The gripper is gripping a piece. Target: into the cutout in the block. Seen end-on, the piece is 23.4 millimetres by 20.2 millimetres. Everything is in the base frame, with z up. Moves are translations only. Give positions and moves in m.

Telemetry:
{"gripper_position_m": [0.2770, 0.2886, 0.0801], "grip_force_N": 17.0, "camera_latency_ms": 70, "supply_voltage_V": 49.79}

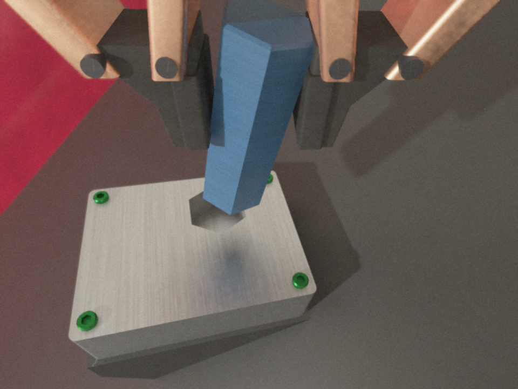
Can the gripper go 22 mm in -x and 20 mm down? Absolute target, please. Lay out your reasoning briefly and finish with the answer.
Now at [0.2770, 0.2886, 0.0801]
Move by [-0.0220, 0.0000, -0.0200]
x: 0.2770 - 0.0220 = 0.2550
y: 0.2886 + 0.0000 = 0.2886
z: 0.0801 - 0.0200 = 0.0601
Answer: [0.2550, 0.2886, 0.0601]
